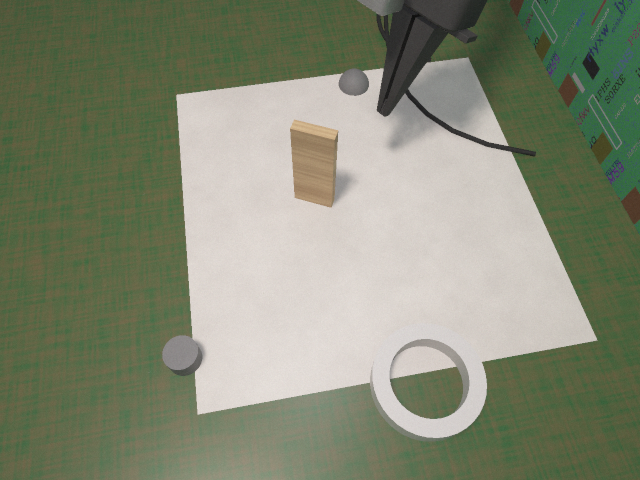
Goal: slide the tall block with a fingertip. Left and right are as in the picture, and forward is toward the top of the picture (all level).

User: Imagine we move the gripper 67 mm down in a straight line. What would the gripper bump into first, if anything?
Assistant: Nothing
